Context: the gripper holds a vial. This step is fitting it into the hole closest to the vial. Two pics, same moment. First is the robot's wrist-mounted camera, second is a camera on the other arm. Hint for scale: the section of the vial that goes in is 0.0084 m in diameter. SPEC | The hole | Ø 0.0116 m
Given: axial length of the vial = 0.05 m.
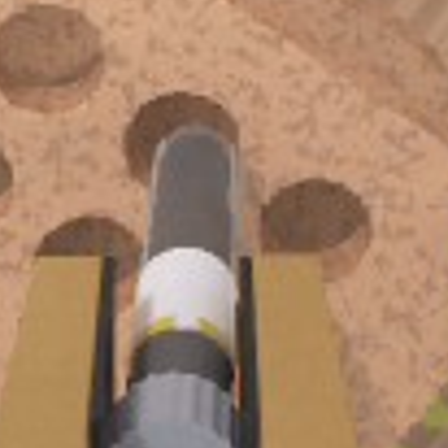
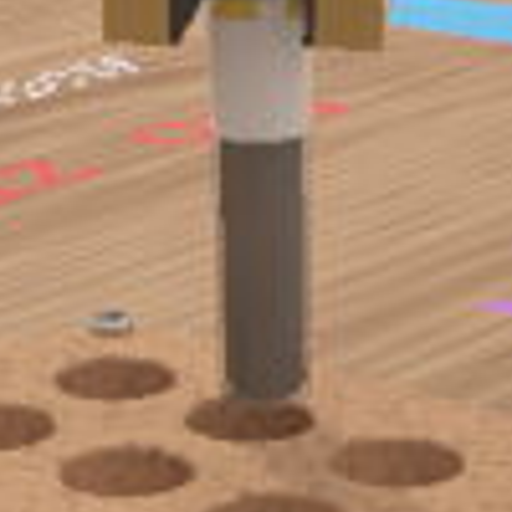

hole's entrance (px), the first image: [181, 149]
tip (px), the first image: [196, 160]
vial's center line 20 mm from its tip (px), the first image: [188, 266]
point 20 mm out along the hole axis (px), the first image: [176, 255]
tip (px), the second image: [266, 395]
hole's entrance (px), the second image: [249, 417]
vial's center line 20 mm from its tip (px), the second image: [261, 177]
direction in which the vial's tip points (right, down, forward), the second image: [0.04, 0.94, 0.35]
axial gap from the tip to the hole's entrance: 2.1 mm
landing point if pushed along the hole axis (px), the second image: [266, 418]
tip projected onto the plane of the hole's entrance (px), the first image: [196, 149]
